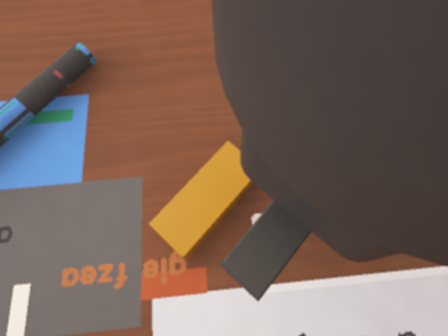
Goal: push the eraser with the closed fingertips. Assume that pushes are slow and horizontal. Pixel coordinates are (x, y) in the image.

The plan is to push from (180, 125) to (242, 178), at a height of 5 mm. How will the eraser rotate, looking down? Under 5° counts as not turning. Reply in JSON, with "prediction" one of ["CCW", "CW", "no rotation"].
{"prediction": "CW"}
